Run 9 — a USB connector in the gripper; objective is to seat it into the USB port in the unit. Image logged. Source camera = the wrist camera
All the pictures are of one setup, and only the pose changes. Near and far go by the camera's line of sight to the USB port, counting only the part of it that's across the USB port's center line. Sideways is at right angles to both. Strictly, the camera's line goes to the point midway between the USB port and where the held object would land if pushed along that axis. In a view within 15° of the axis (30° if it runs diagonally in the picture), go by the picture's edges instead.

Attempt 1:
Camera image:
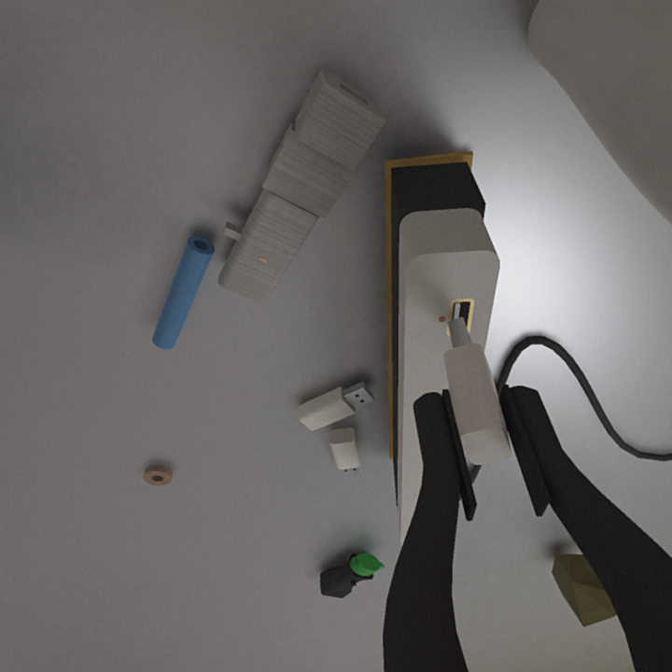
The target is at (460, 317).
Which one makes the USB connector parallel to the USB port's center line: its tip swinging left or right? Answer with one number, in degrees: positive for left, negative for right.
+1.2

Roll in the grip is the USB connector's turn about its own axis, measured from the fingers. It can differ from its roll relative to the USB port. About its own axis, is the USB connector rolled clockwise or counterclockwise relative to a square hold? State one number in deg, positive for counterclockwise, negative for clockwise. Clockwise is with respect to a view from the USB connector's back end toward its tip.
+20.7
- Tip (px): (460, 332)
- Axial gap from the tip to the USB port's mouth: 5.1 mm

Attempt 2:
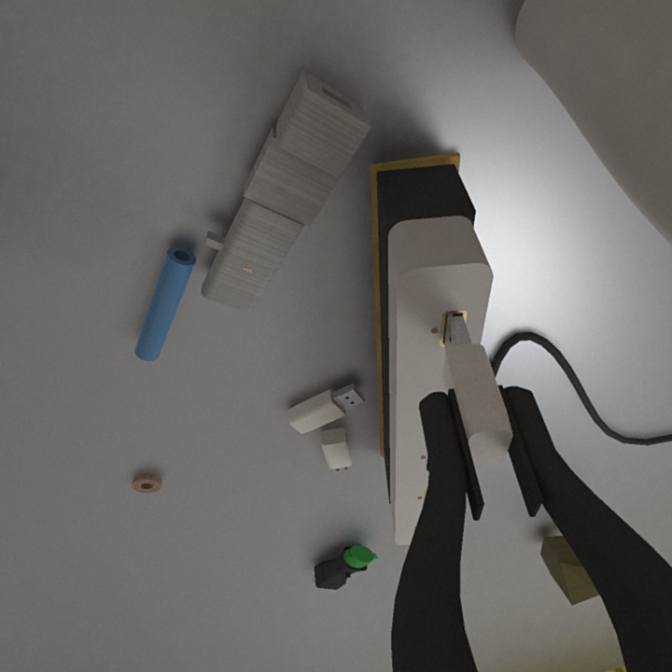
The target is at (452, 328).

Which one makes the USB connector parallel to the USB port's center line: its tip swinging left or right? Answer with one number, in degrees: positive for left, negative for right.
0.0

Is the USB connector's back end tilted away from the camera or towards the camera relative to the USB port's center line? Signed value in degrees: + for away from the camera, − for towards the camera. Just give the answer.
0.0

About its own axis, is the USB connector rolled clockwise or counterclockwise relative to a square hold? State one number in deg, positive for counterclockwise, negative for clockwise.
0.0
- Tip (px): (453, 331)
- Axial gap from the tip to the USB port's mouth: 0.9 mm

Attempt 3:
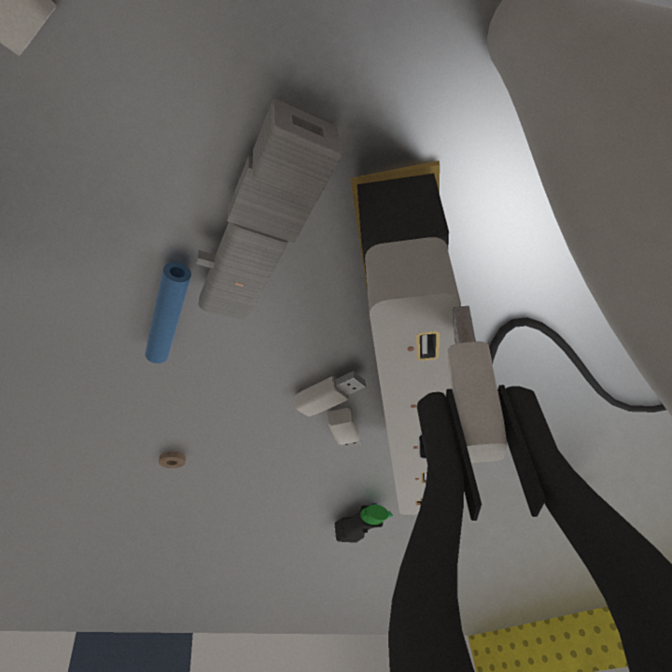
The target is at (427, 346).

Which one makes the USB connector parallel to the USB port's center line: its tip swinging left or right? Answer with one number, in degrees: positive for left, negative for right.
+2.7

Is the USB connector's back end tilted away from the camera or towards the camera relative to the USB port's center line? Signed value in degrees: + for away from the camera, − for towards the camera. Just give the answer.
+6.3

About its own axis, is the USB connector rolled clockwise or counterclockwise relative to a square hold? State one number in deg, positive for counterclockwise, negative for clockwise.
+8.2
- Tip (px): (460, 317)
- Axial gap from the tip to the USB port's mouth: 1.1 mm

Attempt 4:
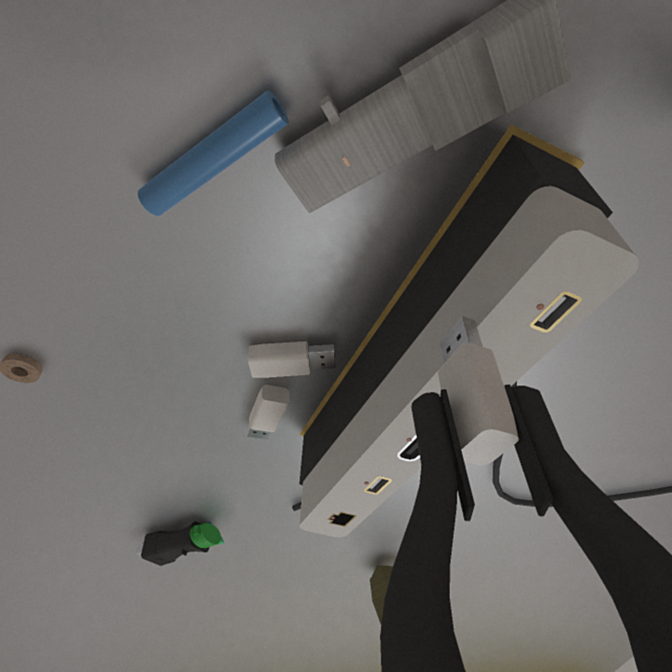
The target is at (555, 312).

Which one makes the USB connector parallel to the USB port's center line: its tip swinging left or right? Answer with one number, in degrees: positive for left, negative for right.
-0.4

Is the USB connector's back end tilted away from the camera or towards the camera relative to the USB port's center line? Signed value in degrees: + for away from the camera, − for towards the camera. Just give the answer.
+1.3

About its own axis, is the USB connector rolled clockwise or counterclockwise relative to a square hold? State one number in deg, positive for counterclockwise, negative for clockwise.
-27.5
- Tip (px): (456, 331)
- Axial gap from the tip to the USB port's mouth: 0.2 mm

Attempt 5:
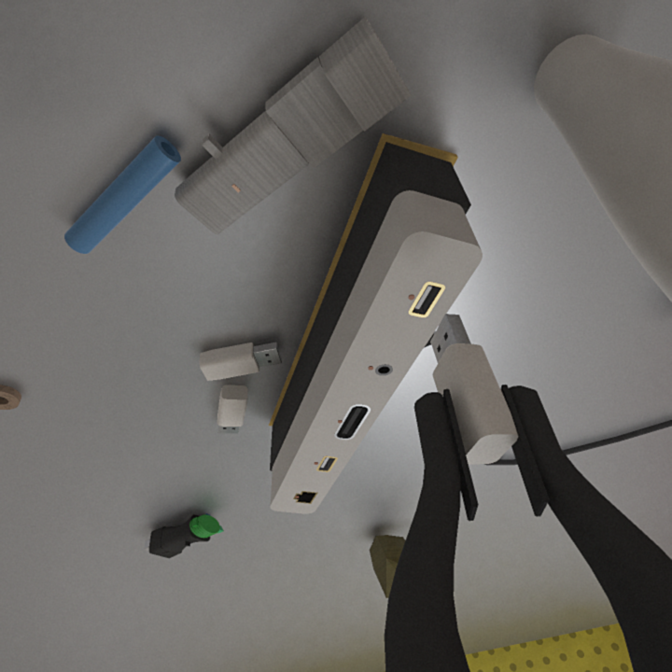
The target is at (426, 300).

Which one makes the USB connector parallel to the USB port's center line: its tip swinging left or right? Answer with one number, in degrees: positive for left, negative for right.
-3.0

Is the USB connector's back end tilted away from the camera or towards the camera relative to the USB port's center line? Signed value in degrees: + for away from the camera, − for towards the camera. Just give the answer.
+4.1

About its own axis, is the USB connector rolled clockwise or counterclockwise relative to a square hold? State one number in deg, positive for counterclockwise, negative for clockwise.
-16.8
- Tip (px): (444, 328)
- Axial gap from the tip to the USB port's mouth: 16.9 mm

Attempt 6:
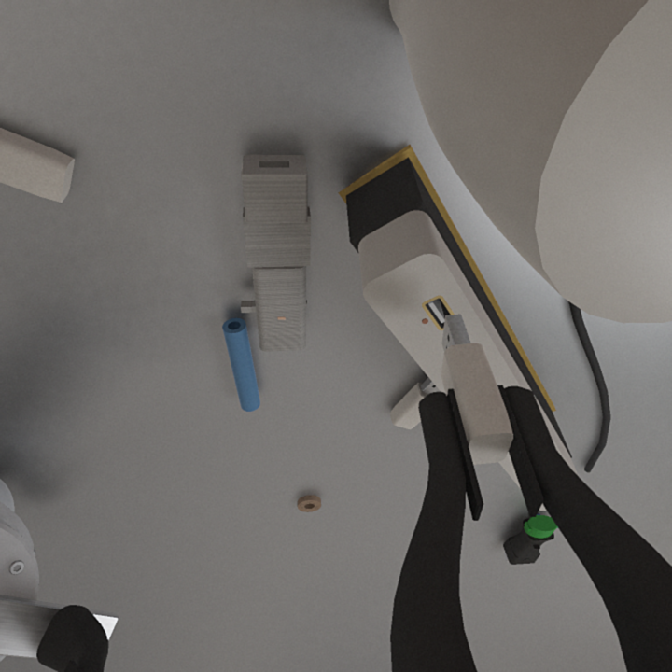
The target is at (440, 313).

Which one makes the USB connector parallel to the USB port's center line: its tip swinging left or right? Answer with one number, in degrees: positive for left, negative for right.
-0.8

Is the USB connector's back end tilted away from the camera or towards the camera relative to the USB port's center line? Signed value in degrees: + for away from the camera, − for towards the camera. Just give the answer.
+2.6

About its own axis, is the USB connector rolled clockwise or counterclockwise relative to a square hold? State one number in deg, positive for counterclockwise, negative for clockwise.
0.0
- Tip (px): (451, 328)
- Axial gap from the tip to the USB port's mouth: 9.8 mm

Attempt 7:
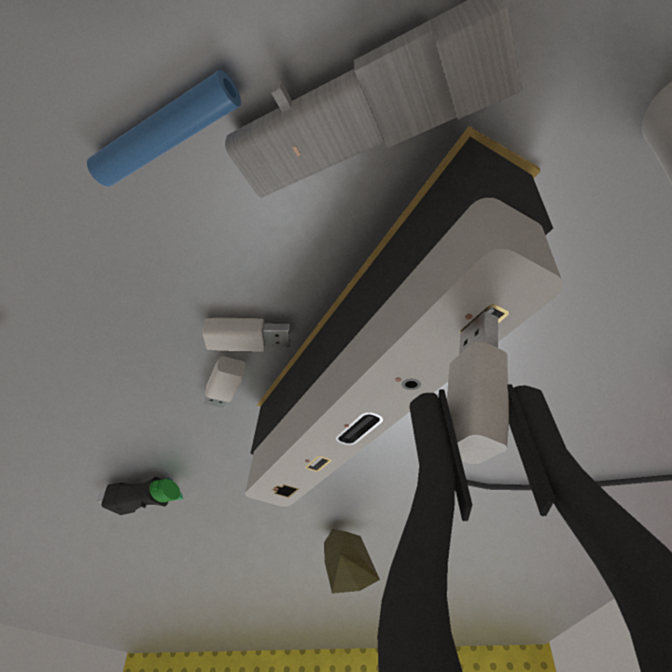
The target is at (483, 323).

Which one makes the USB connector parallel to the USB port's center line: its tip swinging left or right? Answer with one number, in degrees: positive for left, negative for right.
+8.5

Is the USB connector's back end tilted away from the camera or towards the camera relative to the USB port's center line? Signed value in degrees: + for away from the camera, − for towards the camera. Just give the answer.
+1.0

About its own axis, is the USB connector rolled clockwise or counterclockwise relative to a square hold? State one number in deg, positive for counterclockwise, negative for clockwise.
-26.5
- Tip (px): (478, 325)
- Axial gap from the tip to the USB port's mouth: 1.0 mm

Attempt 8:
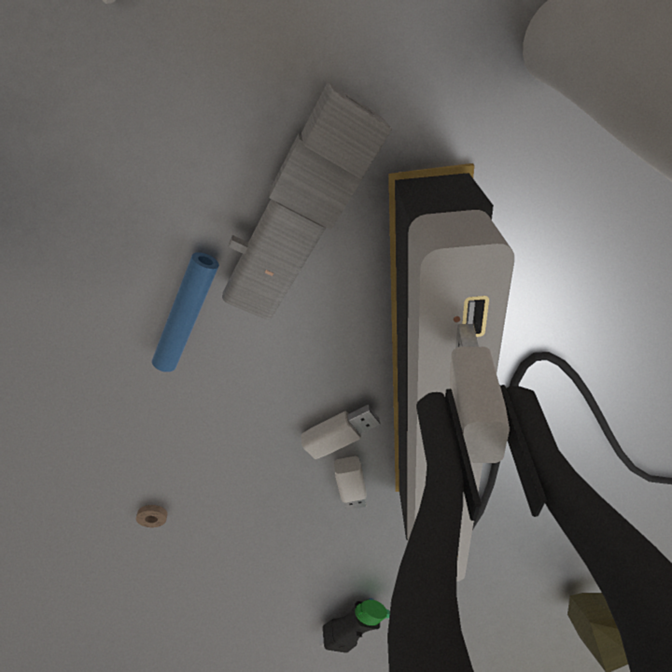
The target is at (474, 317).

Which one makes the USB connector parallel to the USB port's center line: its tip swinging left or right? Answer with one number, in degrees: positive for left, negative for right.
+5.9

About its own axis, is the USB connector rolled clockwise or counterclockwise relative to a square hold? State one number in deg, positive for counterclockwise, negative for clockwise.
0.0
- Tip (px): (463, 339)
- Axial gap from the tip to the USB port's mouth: 3.2 mm
